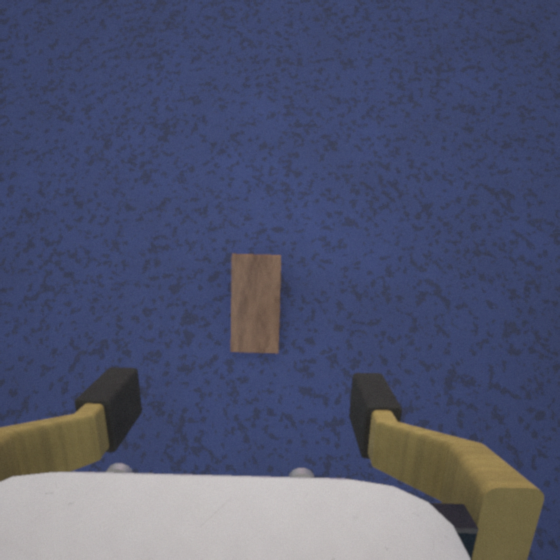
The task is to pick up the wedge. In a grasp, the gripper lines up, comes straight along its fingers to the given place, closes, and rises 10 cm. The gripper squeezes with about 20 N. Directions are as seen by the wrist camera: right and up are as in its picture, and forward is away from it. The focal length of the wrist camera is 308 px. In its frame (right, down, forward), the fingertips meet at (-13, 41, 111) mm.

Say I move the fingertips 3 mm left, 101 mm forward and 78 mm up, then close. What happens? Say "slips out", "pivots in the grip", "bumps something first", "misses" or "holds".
misses
